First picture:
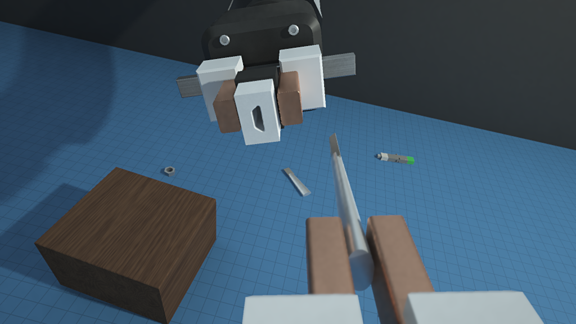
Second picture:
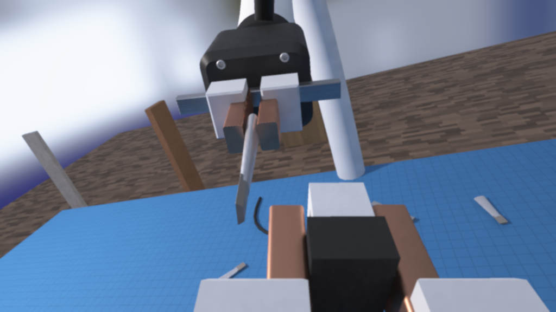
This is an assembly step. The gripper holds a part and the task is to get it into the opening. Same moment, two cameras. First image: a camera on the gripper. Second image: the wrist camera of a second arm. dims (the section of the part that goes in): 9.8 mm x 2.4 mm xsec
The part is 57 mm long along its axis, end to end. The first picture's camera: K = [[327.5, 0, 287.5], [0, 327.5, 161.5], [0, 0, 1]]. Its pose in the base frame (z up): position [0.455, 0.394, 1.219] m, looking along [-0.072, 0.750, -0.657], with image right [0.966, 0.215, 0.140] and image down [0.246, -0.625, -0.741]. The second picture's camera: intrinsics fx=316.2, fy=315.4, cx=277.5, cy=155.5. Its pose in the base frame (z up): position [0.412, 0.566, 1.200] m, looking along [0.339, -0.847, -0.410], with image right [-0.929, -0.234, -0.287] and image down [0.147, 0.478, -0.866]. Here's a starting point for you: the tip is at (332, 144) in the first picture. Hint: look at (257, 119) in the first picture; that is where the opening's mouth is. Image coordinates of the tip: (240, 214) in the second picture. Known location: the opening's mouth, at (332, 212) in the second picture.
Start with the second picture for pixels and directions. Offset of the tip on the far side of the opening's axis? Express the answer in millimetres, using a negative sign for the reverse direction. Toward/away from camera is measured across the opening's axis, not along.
9.5
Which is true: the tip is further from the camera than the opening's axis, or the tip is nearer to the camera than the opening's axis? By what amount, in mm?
further, 9.5 mm
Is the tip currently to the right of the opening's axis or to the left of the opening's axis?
left
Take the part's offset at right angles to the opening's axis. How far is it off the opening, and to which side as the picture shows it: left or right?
27.3 mm to the left
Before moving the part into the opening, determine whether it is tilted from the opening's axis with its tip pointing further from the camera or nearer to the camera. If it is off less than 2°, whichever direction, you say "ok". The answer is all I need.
ok
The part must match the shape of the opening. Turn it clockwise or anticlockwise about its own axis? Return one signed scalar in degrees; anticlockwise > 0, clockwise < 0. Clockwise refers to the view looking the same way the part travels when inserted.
0
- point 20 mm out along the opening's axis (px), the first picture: (252, 145)
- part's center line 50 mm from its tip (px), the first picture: (354, 247)
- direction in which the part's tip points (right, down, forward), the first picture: [0.01, -0.55, 0.84]
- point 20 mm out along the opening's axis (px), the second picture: (324, 169)
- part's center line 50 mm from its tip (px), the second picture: (252, 135)
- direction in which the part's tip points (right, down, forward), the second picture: [-0.01, 0.56, -0.83]
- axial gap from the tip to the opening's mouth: 9.2 mm
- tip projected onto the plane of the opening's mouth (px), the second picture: (236, 236)
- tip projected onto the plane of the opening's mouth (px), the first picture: (330, 132)
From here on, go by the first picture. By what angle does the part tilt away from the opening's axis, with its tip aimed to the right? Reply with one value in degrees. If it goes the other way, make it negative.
0
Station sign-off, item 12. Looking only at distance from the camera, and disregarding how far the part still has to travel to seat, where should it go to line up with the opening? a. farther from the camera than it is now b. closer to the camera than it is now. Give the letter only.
b
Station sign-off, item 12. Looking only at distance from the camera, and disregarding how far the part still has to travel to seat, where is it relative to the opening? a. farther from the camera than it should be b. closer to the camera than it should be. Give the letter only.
a
